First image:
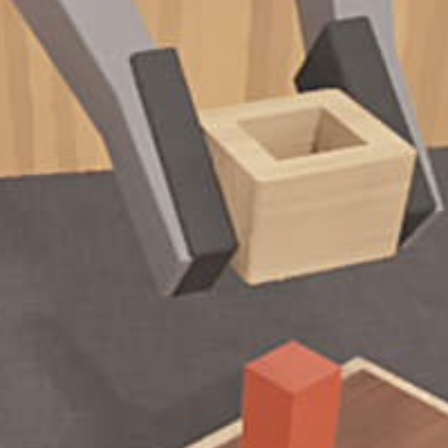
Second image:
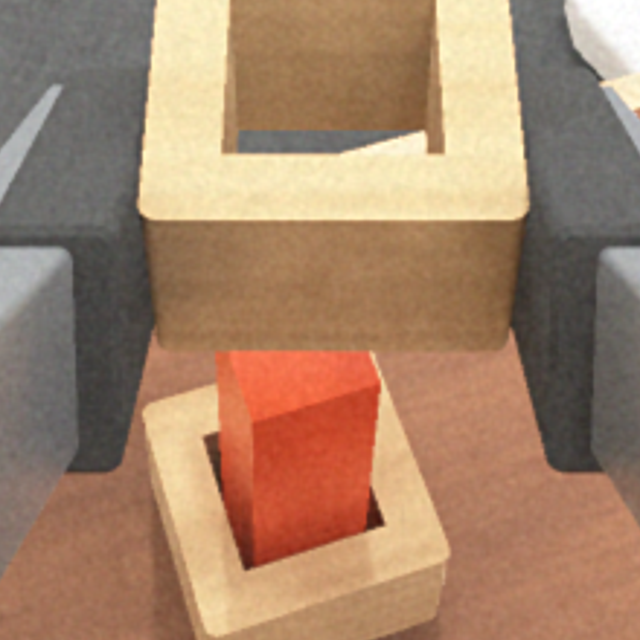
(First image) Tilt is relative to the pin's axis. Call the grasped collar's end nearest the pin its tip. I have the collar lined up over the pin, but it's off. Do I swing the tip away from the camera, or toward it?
Toward the camera.
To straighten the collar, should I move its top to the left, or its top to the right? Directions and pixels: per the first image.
Top to the left
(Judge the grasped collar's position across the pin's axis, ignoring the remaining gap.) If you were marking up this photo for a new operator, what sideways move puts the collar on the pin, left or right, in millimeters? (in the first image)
Right, 3.1 mm
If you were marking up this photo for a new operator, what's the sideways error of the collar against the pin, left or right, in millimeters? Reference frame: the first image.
Left, 3.1 mm
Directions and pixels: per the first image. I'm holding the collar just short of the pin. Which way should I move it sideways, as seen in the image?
Right.
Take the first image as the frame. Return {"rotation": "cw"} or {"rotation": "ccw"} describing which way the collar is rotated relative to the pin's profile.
{"rotation": "cw"}
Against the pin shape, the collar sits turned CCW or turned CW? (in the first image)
CW
